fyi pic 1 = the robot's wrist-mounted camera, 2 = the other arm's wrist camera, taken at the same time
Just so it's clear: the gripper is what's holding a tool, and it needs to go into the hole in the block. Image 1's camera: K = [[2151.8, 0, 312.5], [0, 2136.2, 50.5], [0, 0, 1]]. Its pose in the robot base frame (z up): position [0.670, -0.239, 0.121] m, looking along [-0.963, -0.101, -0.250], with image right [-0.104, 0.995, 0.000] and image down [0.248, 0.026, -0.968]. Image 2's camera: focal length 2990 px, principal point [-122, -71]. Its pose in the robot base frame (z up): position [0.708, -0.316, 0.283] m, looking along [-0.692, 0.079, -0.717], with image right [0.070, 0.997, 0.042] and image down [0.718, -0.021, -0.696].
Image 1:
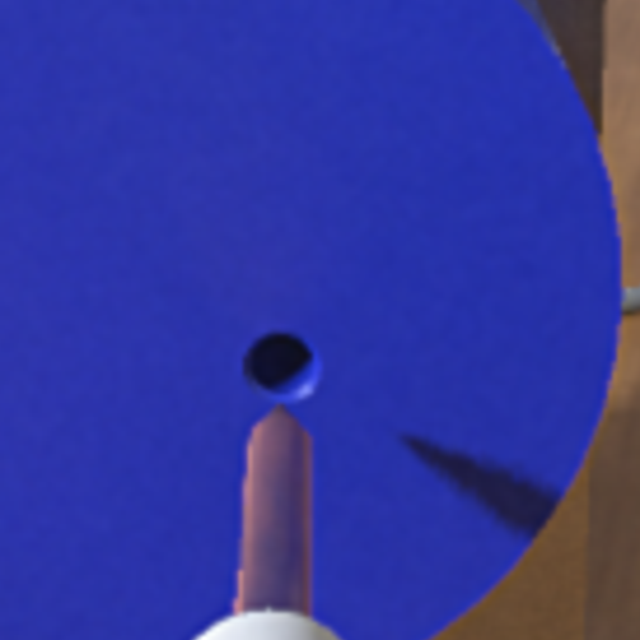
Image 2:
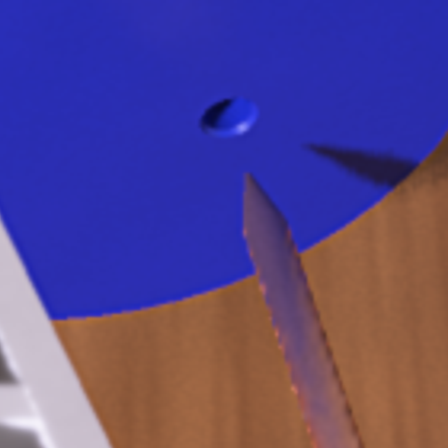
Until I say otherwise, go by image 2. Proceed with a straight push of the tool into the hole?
Yes. It's lined up and straight, so push it straight in.
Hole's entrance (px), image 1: [282, 367]
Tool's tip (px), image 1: [281, 407]
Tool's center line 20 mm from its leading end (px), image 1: [276, 533]
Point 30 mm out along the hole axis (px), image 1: [275, 550]
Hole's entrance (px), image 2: [229, 117]
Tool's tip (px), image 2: [247, 174]
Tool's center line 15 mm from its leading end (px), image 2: [287, 294]
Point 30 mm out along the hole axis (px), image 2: [310, 359]
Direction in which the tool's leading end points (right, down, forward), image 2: [-0.17, -0.71, 0.68]
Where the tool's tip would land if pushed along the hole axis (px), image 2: [229, 119]
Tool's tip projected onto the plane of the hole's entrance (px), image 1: [282, 369]
